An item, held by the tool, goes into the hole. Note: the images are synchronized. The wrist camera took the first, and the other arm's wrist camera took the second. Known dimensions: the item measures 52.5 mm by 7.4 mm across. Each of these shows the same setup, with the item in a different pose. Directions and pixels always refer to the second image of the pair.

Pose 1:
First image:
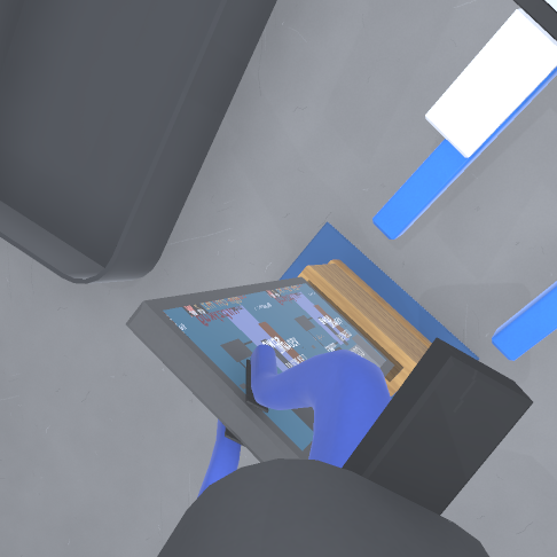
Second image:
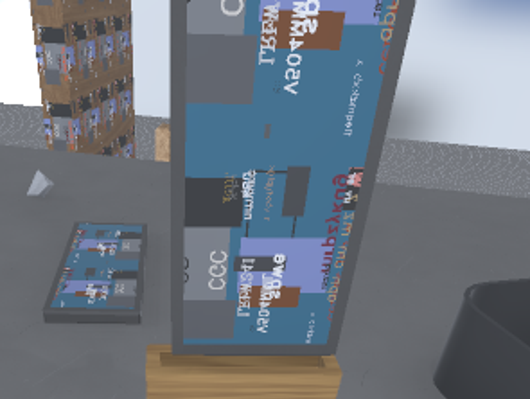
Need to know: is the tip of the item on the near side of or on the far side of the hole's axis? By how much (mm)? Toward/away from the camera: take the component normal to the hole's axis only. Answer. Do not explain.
Far side, 0.6 mm

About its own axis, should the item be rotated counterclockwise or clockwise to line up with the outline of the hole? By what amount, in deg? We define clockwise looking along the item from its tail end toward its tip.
Counterclockwise, 1°

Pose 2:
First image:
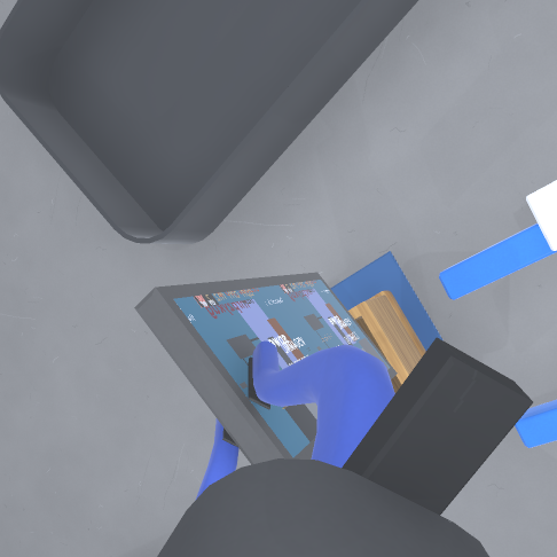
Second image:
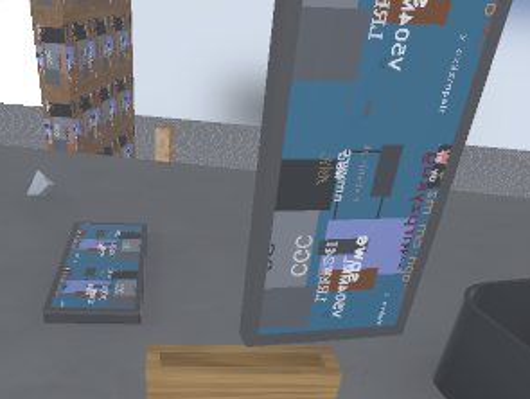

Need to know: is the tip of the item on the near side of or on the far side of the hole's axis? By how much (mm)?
Far side, 6.3 mm

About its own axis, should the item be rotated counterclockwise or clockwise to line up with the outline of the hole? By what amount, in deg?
Clockwise, 8°

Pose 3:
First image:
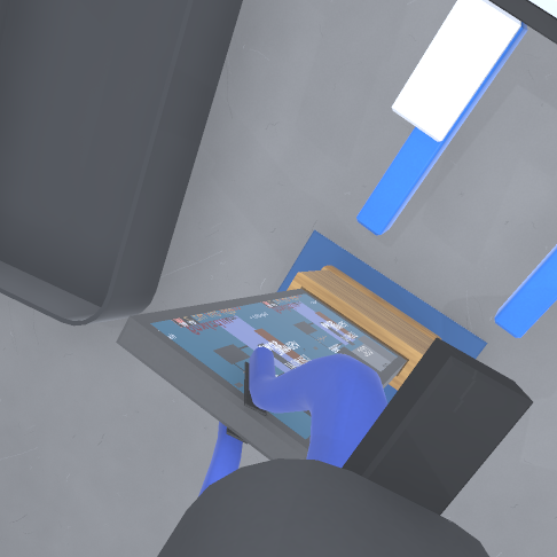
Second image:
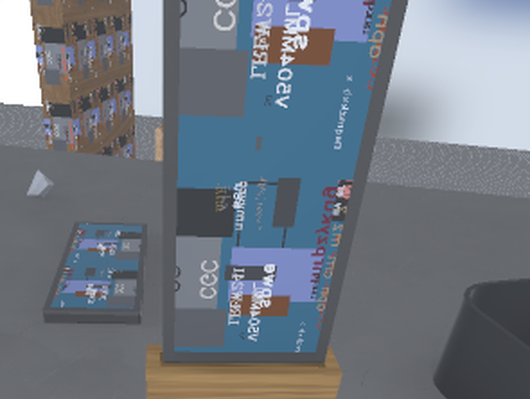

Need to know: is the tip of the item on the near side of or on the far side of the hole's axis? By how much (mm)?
0.0 mm

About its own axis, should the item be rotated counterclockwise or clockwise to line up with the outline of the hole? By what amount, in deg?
0°

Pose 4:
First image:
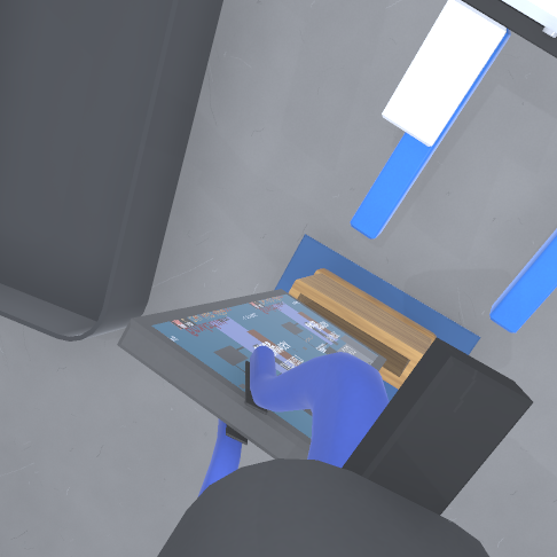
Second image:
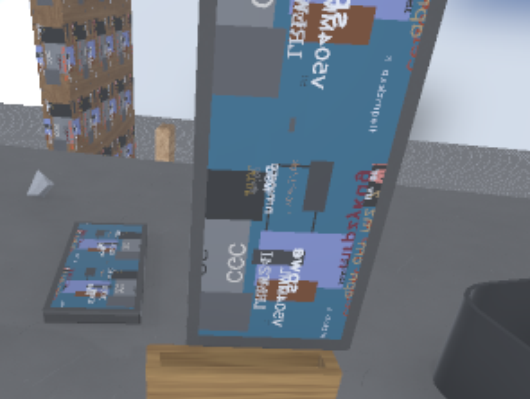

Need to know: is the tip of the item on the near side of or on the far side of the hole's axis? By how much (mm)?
Far side, 3.6 mm

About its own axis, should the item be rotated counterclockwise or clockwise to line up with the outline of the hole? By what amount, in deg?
Counterclockwise, 2°

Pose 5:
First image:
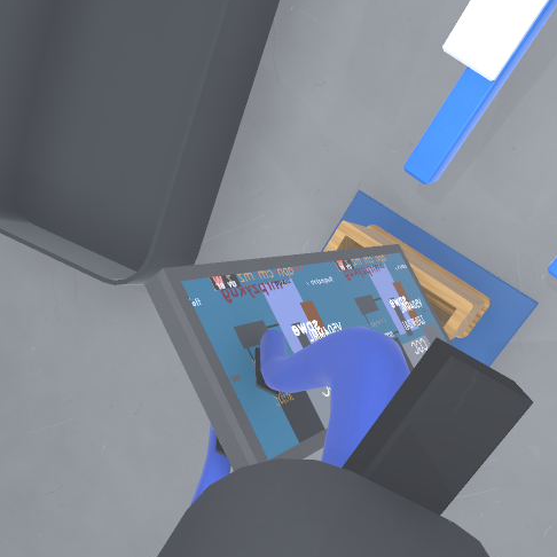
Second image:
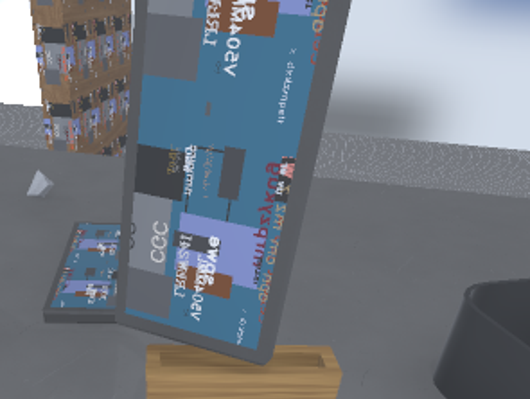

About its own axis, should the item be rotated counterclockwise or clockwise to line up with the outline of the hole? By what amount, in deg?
Counterclockwise, 27°

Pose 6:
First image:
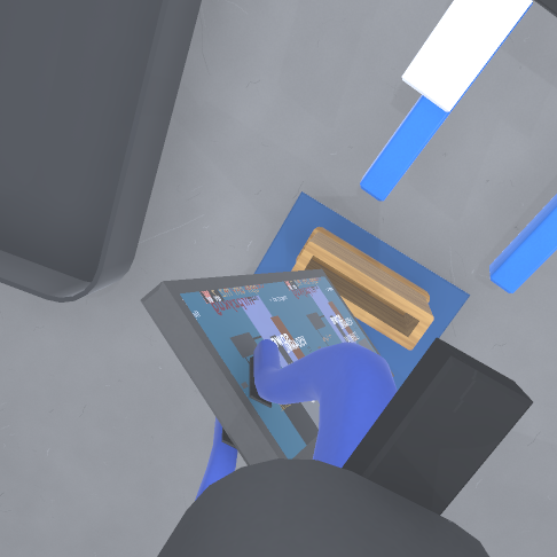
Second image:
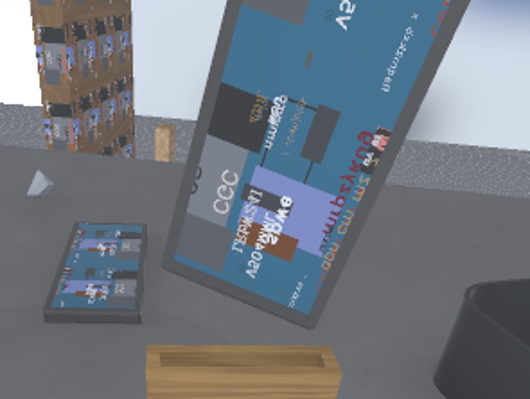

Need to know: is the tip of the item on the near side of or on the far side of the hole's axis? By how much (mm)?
Far side, 9.2 mm

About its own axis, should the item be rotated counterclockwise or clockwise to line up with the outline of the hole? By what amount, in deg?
Counterclockwise, 22°
